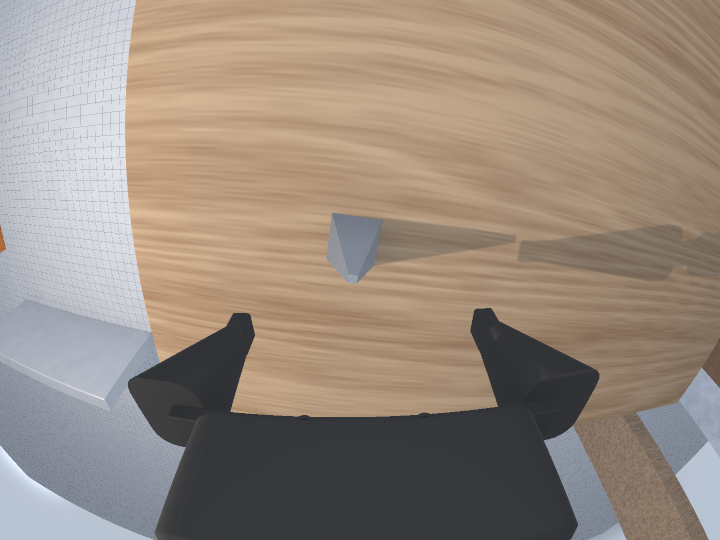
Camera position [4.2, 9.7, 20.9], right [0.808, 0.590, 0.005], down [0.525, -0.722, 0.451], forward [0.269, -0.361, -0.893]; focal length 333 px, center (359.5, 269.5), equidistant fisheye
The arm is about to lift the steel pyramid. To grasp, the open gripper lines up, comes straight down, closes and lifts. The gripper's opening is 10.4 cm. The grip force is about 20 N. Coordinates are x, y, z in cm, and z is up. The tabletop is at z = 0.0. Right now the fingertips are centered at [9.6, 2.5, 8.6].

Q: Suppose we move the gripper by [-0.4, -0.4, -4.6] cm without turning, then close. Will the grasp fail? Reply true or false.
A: false
